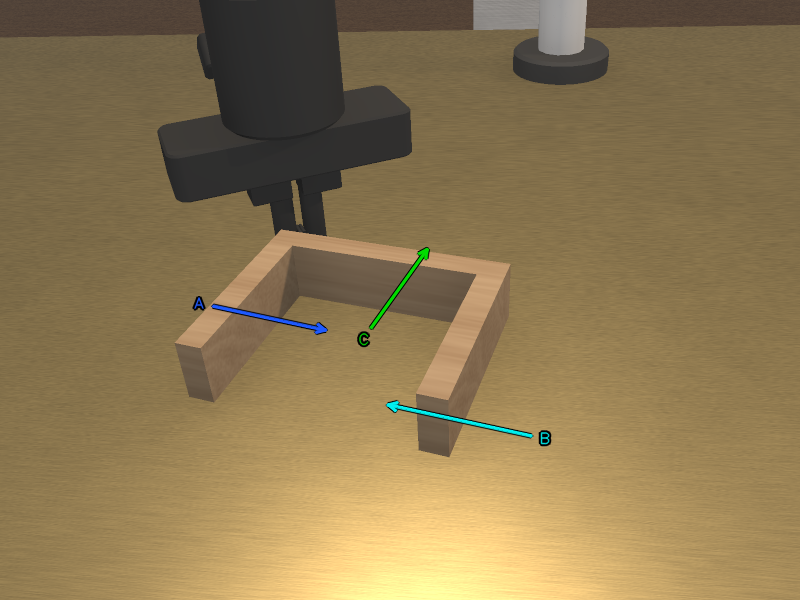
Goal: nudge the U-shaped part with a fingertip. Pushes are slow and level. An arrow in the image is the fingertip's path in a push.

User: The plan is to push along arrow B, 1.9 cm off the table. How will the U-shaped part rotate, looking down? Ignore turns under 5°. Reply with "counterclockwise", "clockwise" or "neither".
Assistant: clockwise
